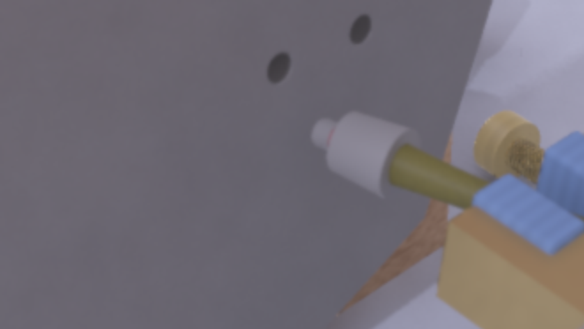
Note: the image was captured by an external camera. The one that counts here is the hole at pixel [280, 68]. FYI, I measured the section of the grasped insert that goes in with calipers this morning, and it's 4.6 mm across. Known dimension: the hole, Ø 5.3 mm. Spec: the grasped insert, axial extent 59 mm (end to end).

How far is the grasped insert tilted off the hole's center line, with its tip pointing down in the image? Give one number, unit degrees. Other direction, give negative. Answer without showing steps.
5

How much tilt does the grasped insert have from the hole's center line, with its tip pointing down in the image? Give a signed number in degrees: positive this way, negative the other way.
5

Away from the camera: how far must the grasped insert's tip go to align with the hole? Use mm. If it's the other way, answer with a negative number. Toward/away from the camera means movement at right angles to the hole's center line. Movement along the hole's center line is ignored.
-3.3

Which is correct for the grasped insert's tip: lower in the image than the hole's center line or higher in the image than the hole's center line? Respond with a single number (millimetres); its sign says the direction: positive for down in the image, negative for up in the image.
5.8

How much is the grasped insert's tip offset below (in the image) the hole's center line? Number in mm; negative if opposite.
5.8

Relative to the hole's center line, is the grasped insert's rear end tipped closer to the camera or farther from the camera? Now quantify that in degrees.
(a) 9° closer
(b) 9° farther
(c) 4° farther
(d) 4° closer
b

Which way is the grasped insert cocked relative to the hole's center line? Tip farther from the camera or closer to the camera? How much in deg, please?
9° closer

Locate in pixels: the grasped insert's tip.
(319, 131)

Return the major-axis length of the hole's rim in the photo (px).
33

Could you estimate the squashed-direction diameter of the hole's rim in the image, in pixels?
22

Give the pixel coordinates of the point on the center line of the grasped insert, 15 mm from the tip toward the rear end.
(399, 164)

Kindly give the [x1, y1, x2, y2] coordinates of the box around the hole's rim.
[267, 52, 292, 84]

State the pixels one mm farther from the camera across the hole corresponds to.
4.2

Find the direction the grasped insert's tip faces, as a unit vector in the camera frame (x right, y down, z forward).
[-0.86, -0.37, 0.34]

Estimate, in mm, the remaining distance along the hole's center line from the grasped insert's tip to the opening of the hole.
10.1 mm

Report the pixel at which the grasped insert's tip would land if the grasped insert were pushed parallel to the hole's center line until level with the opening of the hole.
(275, 107)

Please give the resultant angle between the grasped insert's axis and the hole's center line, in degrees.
10
